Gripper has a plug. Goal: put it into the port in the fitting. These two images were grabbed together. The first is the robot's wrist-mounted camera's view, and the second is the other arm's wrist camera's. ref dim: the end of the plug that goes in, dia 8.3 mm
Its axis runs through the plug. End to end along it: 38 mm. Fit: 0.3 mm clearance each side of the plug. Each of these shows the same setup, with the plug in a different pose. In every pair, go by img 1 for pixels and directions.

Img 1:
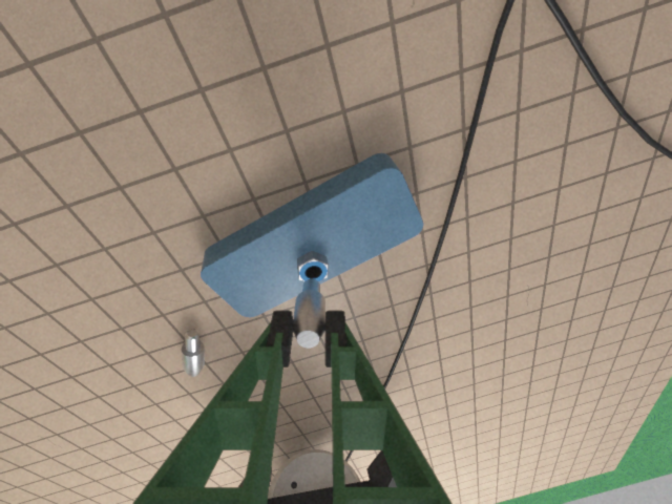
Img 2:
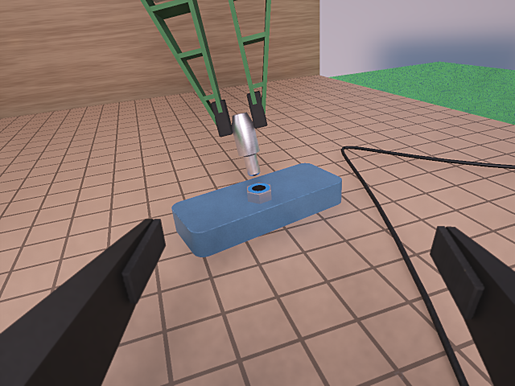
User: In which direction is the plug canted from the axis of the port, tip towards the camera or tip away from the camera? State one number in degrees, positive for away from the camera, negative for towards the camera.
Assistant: 10
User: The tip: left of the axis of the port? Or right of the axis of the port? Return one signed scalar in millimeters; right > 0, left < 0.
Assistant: -1.9
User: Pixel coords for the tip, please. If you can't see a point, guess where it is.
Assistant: (311, 284)
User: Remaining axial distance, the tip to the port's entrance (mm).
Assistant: 9.2 mm

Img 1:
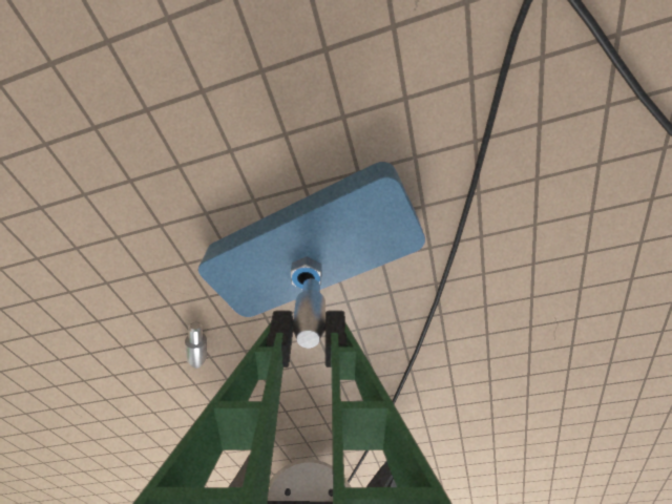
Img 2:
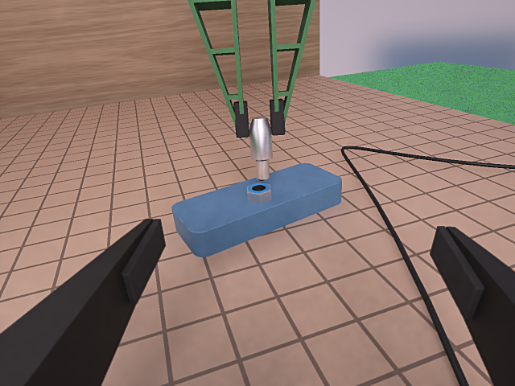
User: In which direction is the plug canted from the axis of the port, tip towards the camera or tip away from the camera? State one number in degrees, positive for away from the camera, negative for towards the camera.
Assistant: 8
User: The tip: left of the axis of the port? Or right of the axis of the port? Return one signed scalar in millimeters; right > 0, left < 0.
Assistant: 3.1
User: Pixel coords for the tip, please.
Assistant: (311, 284)
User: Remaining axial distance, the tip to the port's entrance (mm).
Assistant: 5.3 mm

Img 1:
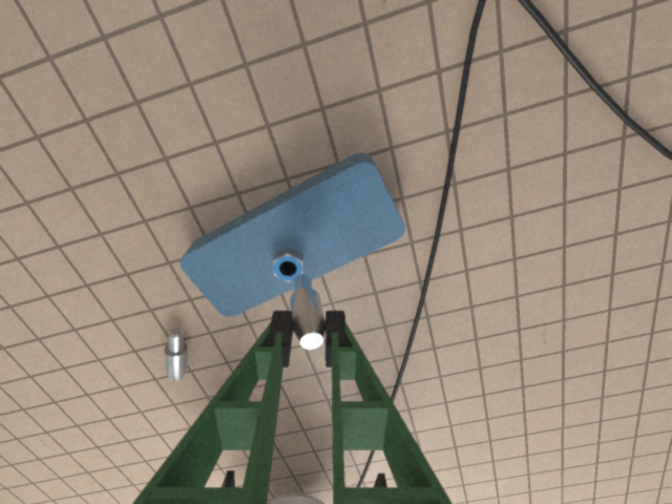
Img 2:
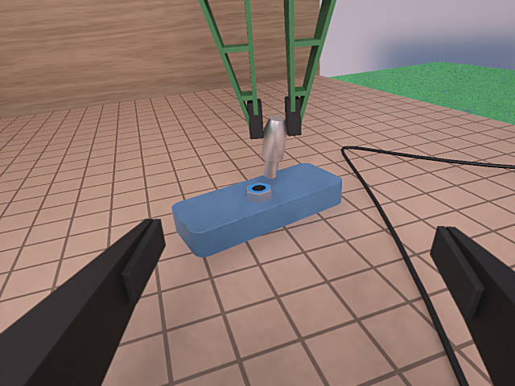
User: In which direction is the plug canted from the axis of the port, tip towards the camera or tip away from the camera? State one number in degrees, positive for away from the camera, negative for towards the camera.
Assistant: -5
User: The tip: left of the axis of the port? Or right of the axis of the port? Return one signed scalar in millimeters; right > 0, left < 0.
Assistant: 7.3
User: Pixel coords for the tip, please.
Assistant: (301, 279)
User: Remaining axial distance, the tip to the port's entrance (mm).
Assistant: 7.8 mm
